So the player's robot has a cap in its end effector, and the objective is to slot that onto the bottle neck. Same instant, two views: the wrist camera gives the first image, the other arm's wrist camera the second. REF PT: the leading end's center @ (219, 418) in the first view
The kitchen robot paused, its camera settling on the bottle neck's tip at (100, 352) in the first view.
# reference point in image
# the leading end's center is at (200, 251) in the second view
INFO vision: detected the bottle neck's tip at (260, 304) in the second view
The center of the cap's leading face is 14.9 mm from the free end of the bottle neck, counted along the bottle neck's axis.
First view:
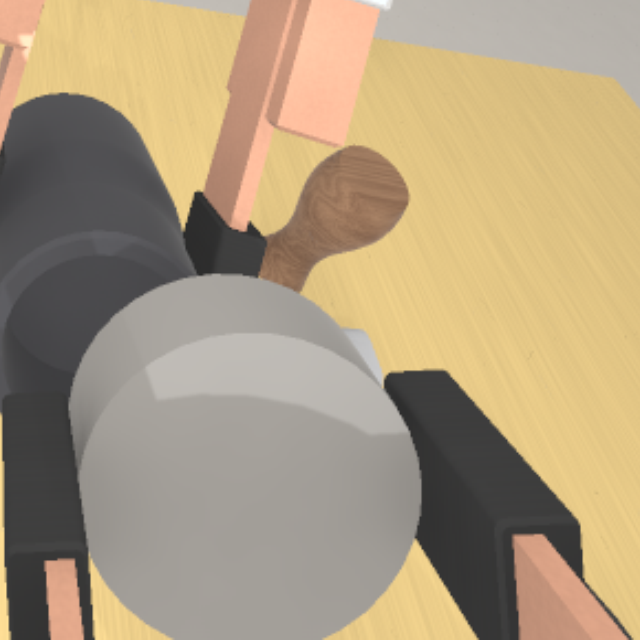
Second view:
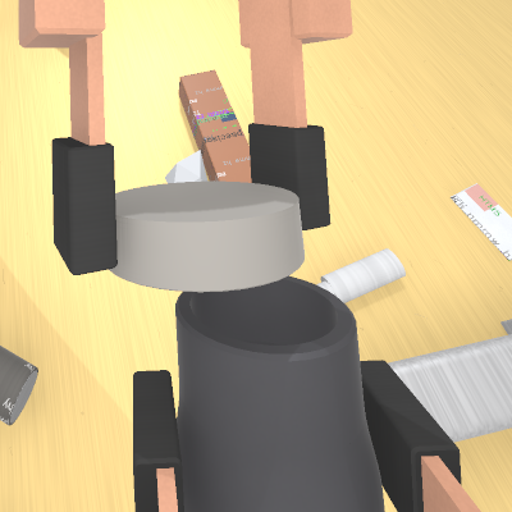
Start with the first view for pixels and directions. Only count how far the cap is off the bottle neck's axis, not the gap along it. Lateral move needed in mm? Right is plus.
-15 mm

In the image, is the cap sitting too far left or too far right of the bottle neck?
Right

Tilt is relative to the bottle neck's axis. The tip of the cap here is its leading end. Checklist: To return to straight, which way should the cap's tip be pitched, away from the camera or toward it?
The tip should be pitched 2° away from the camera.
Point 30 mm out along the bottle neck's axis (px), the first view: (135, 519)
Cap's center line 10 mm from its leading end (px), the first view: (243, 481)
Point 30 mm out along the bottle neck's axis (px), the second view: (251, 177)
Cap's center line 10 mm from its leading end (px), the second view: (196, 206)
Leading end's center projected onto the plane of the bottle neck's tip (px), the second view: (204, 319)
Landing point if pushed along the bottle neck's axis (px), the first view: (192, 348)

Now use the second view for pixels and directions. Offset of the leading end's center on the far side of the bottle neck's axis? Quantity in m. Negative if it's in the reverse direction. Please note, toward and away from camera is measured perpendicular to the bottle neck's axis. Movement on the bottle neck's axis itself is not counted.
-0.008

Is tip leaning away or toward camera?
toward
